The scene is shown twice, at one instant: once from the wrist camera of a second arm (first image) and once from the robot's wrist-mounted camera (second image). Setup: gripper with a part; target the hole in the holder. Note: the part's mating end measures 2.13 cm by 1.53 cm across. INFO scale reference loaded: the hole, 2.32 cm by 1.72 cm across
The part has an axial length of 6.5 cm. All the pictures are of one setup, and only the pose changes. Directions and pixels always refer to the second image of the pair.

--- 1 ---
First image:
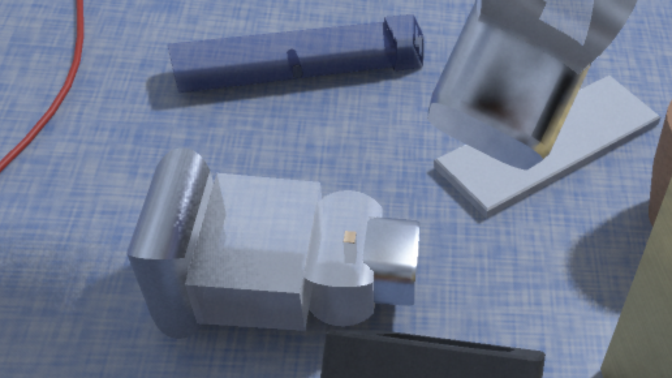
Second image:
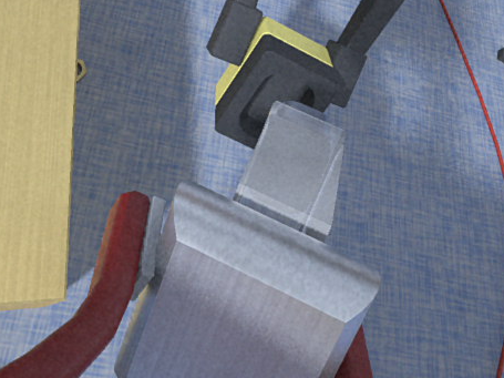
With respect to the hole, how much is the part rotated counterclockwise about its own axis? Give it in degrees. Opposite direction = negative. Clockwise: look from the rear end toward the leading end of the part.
+12
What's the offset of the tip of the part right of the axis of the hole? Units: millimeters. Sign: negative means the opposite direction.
+3.8
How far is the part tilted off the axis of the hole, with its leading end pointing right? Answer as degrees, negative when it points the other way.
+14
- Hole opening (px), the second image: (276, 109)
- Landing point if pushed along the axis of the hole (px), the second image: (286, 85)
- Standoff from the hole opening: 25.9 mm

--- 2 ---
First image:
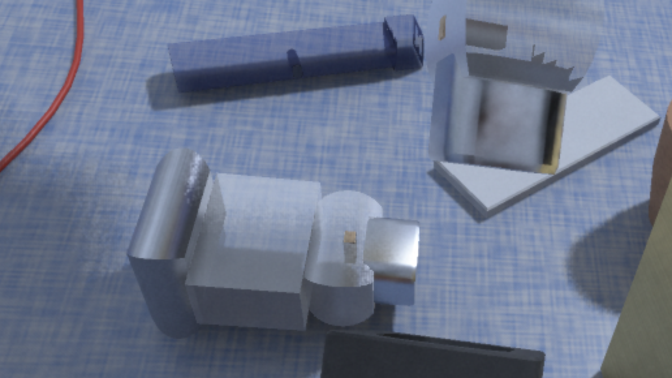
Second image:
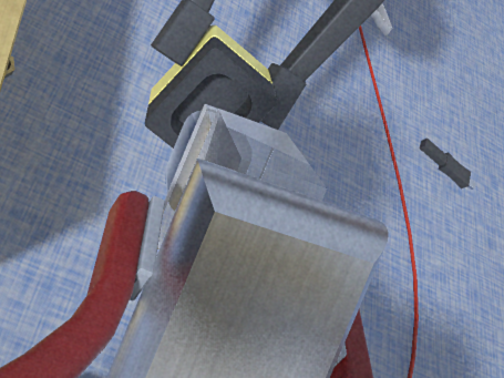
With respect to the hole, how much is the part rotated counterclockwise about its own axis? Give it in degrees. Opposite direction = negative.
+19
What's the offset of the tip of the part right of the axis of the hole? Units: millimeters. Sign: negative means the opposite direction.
-2.3
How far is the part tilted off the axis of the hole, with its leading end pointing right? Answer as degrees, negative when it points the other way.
-7
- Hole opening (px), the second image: (211, 113)
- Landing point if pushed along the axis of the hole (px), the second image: (203, 110)
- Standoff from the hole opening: 24.2 mm

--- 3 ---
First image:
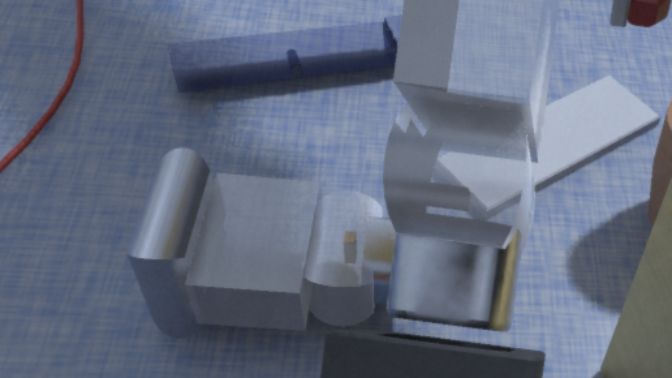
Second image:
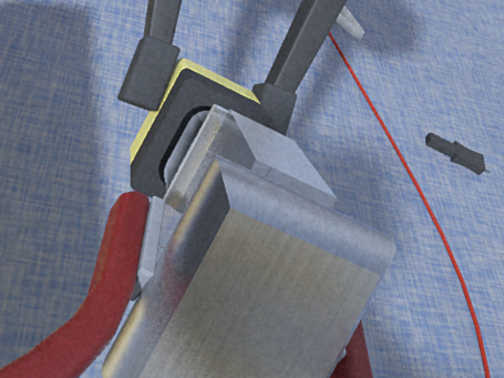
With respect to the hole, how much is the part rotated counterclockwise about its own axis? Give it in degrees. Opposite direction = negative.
0
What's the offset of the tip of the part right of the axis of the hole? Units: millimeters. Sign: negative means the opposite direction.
+0.5
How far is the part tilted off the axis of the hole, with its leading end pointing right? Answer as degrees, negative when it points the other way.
0
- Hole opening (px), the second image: (202, 152)
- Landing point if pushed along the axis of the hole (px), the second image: (203, 150)
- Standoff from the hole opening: 2.4 mm

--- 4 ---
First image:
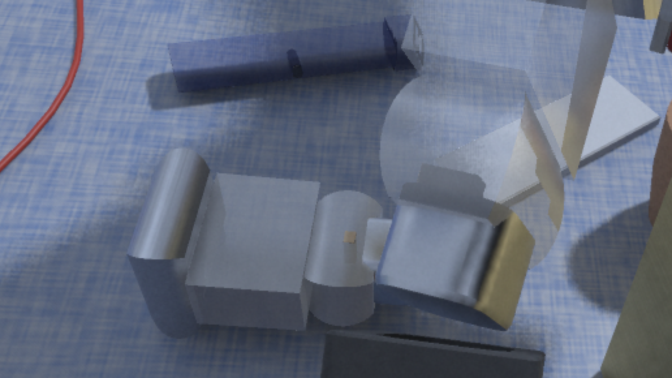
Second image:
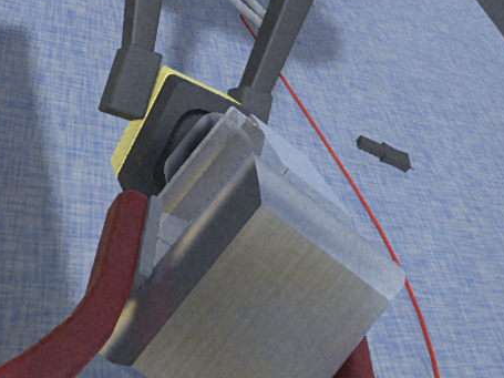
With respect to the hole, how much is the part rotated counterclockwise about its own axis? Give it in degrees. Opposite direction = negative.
-11
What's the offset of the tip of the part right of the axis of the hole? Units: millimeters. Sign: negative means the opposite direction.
+1.9
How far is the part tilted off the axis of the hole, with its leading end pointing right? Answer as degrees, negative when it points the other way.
+10
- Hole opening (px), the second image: (195, 156)
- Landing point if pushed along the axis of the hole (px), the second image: (202, 149)
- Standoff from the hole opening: 4.3 mm

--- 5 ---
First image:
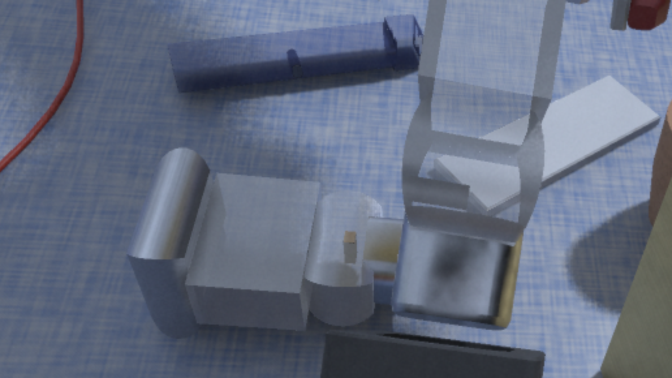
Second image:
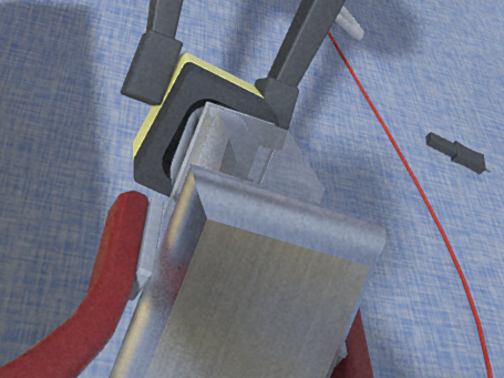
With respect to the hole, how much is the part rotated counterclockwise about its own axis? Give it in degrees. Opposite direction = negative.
+8
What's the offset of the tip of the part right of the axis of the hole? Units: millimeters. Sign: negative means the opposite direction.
+0.6
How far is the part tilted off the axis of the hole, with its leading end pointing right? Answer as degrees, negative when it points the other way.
+2
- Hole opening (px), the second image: (205, 145)
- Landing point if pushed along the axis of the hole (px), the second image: (207, 144)
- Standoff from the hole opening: 2.8 mm

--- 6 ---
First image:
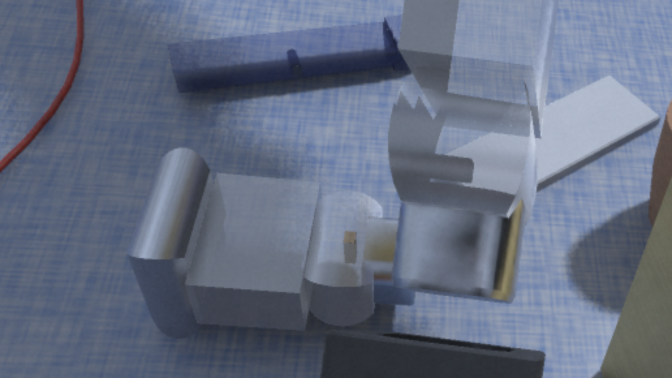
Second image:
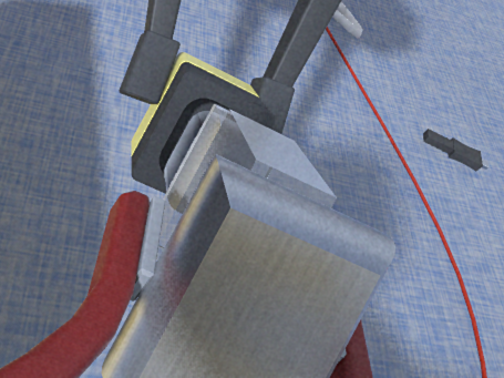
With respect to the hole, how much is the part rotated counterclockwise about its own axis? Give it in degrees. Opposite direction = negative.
0
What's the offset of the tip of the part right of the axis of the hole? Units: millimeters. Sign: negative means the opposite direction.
0.0
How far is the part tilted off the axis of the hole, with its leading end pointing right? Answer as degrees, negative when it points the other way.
0
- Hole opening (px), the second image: (201, 144)
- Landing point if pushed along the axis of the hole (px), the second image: (201, 144)
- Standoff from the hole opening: 6.3 mm
